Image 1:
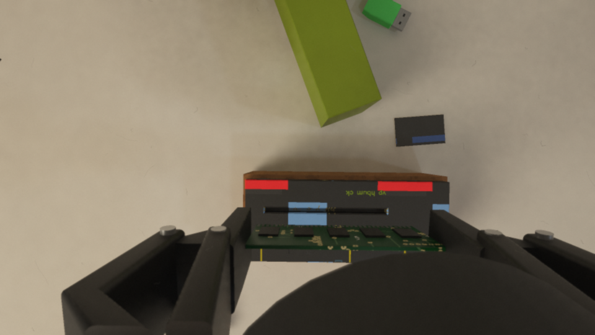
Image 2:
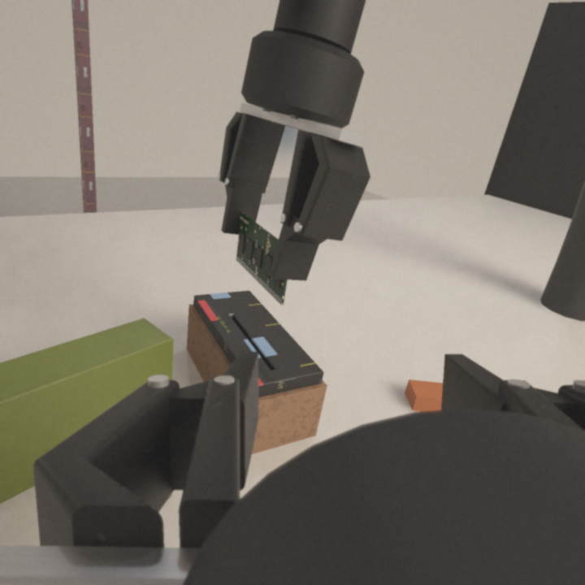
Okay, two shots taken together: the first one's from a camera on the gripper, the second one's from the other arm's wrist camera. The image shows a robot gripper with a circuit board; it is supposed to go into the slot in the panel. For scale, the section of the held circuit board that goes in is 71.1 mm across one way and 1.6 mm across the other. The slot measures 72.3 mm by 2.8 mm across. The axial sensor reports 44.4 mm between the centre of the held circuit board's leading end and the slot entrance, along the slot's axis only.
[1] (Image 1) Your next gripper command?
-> Shift the circuit board 0.5 mm to the left. Then guide it straight in.
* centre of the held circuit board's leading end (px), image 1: (334, 226)
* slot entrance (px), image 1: (325, 210)
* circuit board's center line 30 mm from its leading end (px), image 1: (343, 244)
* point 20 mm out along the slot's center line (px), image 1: (328, 216)
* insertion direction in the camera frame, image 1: [0.01, -0.02, 1.00]
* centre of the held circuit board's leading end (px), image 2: (257, 280)
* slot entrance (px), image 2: (250, 339)
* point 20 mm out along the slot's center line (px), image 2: (253, 314)
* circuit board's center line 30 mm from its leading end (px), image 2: (262, 237)
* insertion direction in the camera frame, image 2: [-0.15, 0.89, 0.42]
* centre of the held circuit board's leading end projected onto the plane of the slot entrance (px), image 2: (250, 338)
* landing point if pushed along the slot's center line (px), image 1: (326, 210)
